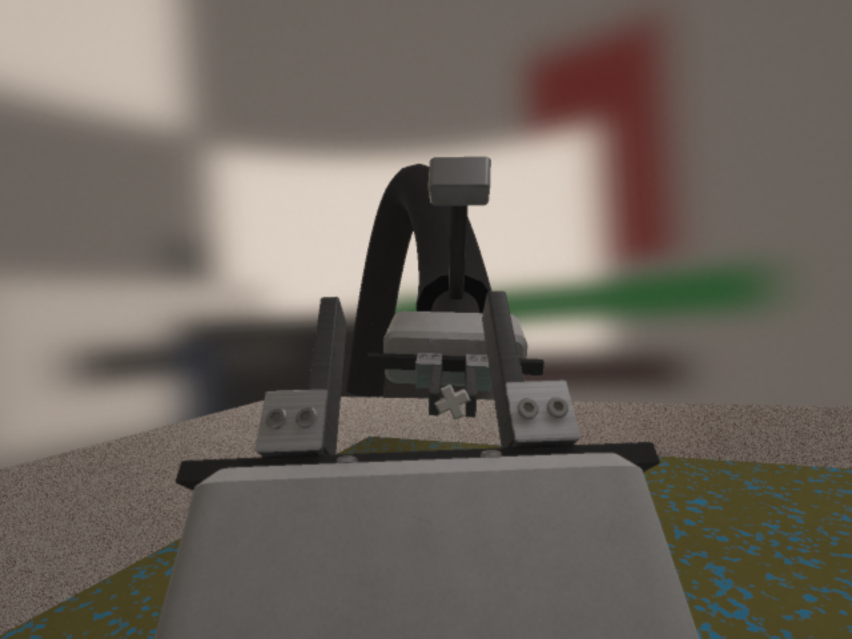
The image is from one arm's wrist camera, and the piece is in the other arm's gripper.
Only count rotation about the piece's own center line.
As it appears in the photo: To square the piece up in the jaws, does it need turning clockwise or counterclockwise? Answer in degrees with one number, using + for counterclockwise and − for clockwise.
-27
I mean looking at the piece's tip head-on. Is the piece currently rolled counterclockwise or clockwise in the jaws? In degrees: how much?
27° counterclockwise
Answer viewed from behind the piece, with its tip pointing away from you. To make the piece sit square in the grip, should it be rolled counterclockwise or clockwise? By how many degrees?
27° counterclockwise
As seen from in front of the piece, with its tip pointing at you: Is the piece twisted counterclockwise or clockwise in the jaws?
counterclockwise
